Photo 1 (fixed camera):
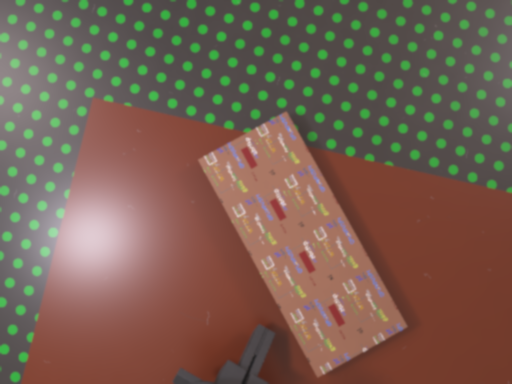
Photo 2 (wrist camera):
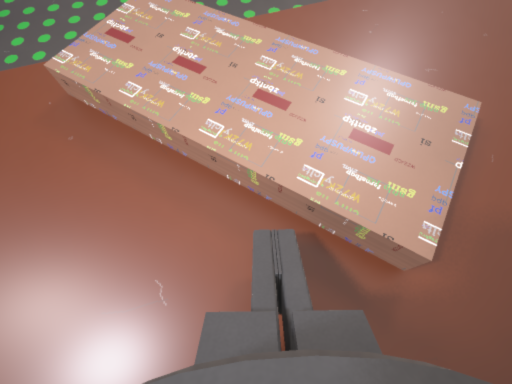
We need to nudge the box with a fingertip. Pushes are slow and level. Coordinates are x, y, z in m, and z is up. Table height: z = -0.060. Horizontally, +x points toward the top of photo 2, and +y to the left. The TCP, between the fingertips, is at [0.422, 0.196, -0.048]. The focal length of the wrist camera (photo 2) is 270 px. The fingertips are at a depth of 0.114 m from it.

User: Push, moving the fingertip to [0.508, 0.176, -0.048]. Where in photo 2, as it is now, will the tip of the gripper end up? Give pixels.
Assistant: [305, 94]

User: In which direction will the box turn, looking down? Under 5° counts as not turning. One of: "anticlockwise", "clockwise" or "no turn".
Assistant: anticlockwise

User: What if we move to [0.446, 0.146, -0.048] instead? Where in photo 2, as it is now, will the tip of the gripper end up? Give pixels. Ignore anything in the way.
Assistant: [383, 194]
